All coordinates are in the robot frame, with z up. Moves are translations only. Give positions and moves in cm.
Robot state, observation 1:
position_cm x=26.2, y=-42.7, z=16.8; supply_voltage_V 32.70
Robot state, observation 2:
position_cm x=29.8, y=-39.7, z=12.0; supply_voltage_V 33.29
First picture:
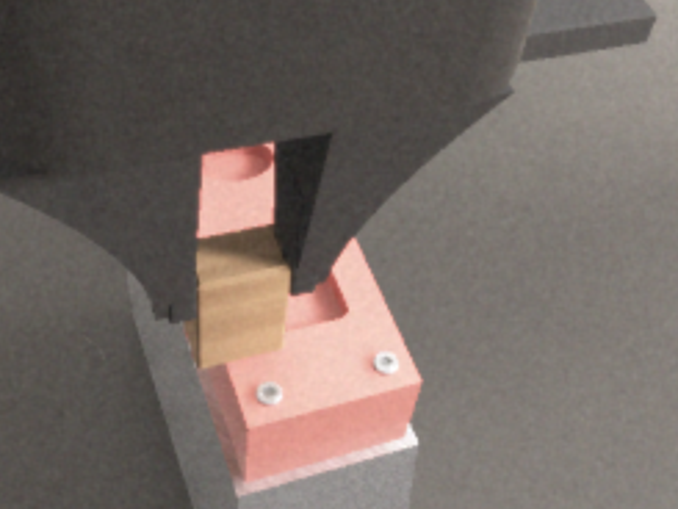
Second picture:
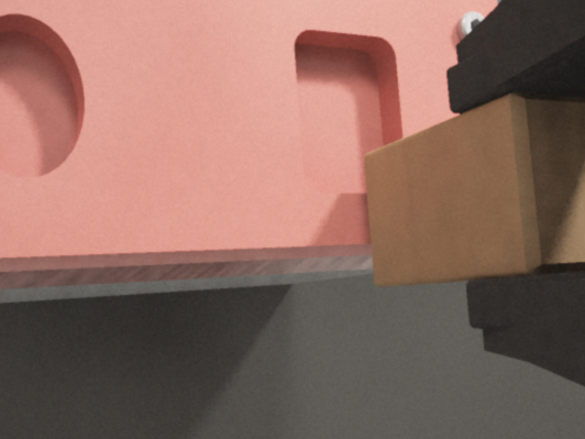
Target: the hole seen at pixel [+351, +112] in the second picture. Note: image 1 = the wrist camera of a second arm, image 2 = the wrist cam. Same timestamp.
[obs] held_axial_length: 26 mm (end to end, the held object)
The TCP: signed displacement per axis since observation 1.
x=3.6, y=3.0, z=-4.8

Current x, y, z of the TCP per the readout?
x=29.8, y=-39.7, z=12.0

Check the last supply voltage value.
33.29 V

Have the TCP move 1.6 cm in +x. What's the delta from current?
x=1.6, y=0.0, z=0.0
